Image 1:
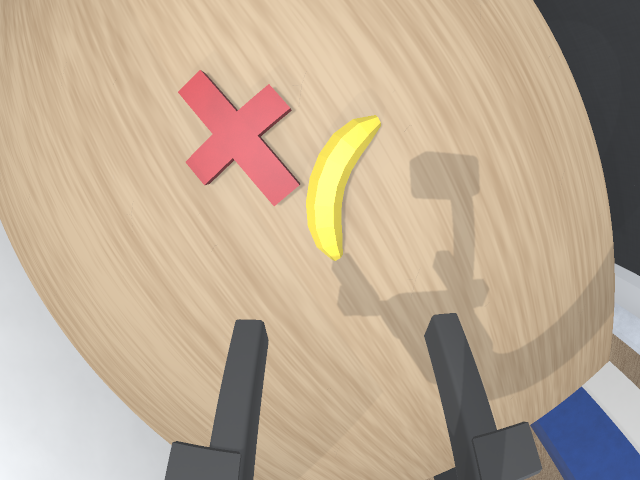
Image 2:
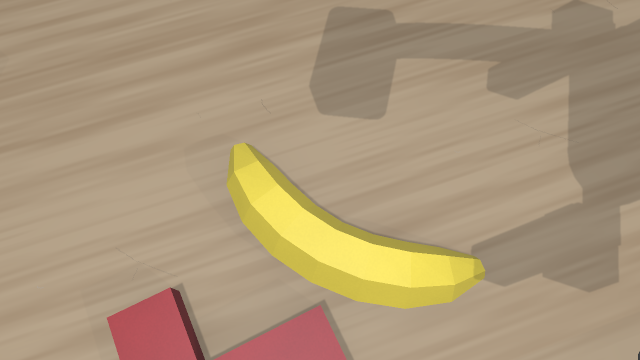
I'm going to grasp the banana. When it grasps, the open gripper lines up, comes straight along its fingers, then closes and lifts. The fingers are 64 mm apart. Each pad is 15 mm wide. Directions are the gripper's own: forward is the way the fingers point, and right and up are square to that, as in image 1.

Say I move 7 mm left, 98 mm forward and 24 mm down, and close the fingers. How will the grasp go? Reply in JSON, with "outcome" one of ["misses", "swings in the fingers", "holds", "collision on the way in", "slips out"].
{"outcome": "misses"}

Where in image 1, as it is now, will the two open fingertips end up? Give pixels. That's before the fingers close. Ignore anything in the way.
(280, 235) and (372, 234)

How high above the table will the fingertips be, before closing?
29 mm
